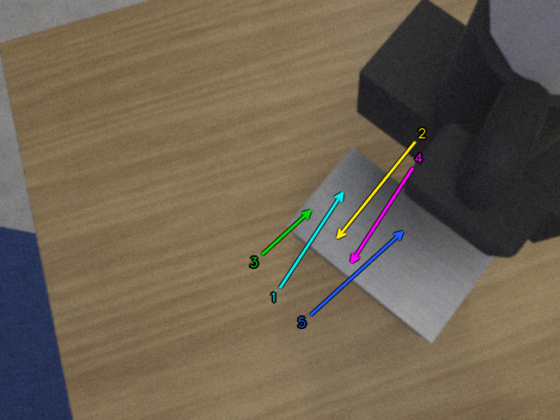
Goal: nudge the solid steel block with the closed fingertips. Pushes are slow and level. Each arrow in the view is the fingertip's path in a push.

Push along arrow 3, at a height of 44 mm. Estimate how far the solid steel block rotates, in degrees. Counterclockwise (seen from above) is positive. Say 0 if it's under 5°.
-16
